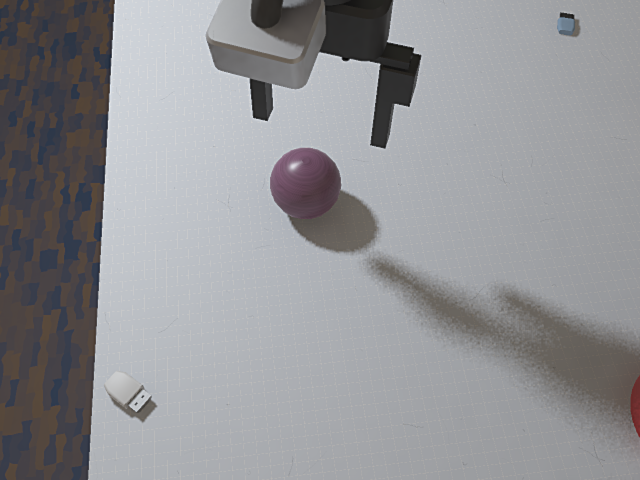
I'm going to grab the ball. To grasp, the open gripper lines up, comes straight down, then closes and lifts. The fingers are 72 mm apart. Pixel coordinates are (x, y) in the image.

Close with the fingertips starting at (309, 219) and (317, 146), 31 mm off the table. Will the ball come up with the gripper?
Yes
